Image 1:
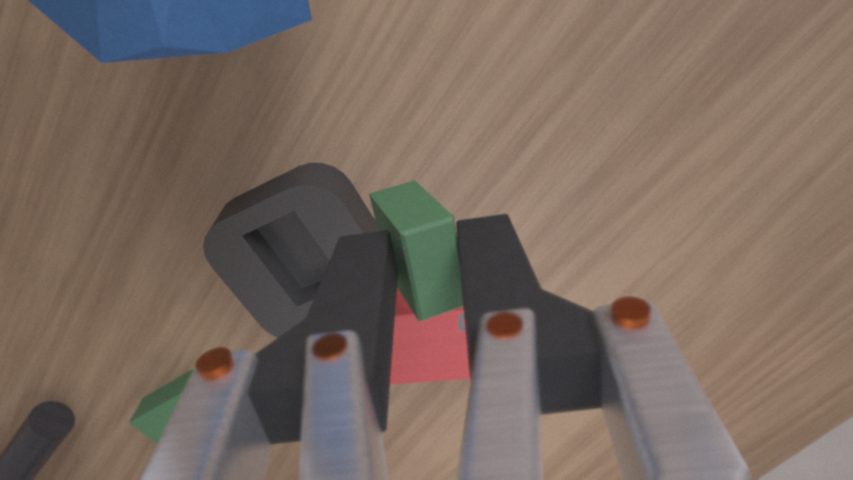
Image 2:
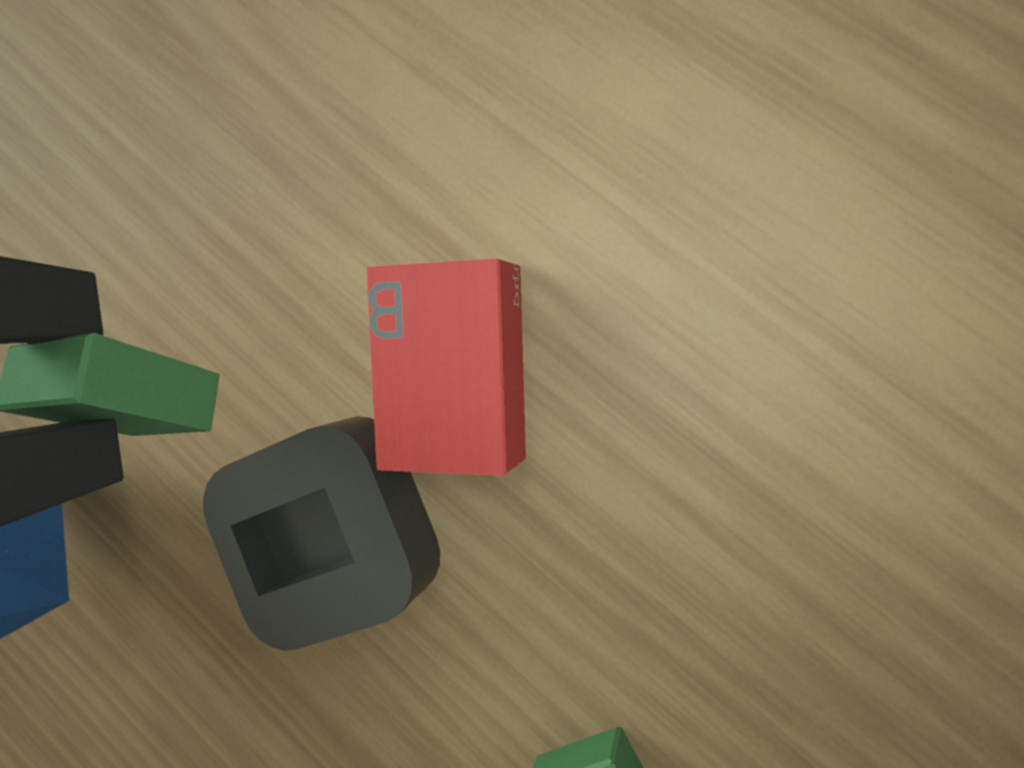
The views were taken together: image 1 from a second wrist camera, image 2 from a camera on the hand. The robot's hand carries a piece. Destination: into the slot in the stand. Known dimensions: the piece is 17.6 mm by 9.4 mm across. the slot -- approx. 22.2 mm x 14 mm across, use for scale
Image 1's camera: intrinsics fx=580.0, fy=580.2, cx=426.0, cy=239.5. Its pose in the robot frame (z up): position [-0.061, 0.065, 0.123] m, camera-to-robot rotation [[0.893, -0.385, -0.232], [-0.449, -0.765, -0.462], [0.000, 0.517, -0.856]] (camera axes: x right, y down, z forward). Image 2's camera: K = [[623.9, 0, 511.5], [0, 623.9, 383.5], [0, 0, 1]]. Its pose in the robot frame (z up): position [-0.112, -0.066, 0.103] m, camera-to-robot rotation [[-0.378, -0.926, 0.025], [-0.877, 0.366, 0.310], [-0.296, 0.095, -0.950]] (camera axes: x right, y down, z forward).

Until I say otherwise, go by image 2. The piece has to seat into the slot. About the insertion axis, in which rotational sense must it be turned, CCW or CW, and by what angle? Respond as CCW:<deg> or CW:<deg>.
CCW:18
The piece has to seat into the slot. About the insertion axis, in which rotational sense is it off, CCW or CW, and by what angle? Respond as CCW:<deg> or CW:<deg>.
CW:18
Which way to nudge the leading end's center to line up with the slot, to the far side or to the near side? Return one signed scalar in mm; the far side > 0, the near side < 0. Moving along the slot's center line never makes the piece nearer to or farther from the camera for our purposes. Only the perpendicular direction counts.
-4
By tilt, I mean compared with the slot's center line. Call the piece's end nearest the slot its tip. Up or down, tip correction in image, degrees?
Up 21°
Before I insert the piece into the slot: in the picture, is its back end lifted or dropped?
Lifted
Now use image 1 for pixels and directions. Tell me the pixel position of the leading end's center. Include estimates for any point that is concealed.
(399, 226)
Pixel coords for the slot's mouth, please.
(295, 261)
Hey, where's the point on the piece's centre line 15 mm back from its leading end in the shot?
(423, 255)
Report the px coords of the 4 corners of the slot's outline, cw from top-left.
(241, 235), (294, 210), (346, 285), (296, 306)
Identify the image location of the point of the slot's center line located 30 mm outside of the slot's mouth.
(264, 350)
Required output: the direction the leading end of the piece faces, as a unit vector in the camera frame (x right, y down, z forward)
[-0.33, -0.37, 0.87]
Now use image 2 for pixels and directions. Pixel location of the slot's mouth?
(290, 543)
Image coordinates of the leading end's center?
(178, 406)
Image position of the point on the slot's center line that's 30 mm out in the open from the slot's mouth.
(147, 620)
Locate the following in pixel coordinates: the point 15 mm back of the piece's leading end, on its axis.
(89, 384)
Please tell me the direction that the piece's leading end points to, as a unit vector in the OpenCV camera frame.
[0.38, 0.25, 0.89]
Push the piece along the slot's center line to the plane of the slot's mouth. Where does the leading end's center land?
(222, 399)
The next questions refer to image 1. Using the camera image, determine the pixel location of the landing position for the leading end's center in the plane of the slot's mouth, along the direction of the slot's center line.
(401, 203)
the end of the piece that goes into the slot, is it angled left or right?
left
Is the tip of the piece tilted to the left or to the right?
The tip is tilted to the left.
